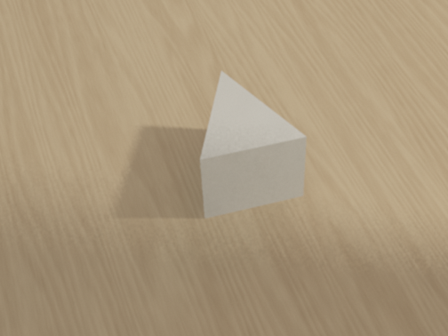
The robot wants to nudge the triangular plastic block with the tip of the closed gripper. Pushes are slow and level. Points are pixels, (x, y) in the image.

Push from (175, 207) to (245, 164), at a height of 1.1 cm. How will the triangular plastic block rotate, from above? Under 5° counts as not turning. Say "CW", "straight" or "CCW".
CCW
